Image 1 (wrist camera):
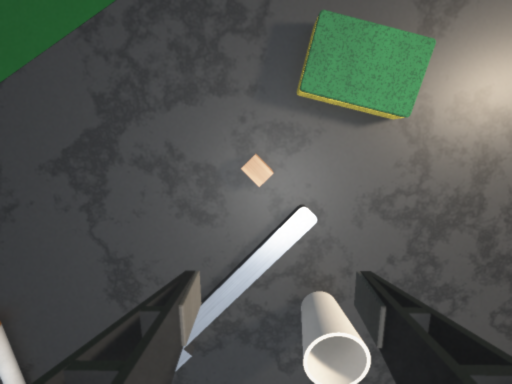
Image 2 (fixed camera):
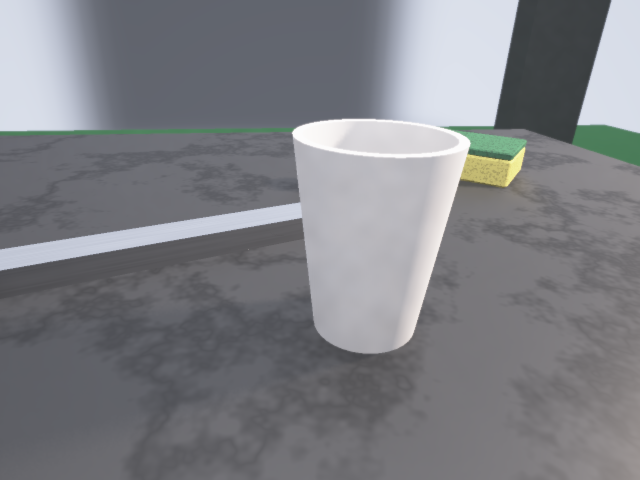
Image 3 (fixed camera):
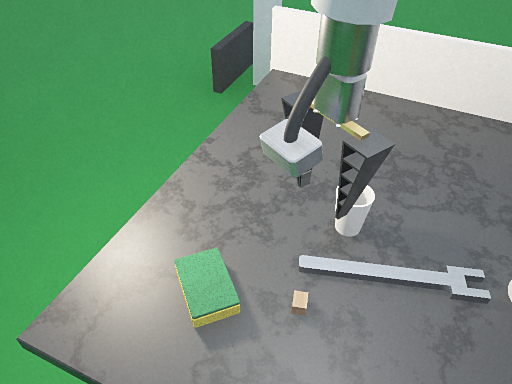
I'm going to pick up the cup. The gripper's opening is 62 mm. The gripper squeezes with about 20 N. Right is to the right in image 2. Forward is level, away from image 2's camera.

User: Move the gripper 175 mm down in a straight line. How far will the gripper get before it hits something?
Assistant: All the way
